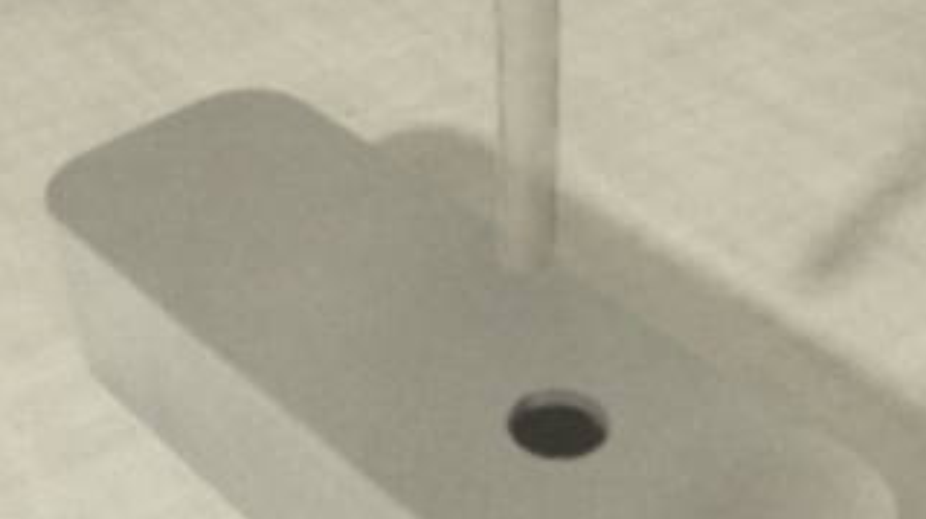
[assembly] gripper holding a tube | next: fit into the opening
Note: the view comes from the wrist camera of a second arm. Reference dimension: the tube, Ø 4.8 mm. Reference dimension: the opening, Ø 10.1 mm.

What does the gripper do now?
Tilt the tube's top 2.1 degrees to the right and 4.4 degrees away from the viewer, pivoting on its bottom. Shift the tube 3.6 mm to the right. Then guide it straight in.
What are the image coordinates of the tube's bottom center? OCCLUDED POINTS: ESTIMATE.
[528, 254]
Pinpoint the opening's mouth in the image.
[558, 423]
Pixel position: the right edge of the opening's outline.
[610, 426]
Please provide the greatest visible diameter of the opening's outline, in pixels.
103
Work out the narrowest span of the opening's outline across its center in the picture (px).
71
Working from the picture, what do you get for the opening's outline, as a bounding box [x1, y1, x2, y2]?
[507, 388, 610, 460]
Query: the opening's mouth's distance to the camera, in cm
13.9 cm
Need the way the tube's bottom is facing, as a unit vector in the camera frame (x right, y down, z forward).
[0.08, 0.63, 0.77]
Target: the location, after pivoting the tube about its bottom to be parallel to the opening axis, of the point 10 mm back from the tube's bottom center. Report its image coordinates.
[533, 154]
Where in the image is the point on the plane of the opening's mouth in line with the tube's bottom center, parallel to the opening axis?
[521, 431]
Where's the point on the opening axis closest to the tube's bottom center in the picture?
[571, 246]
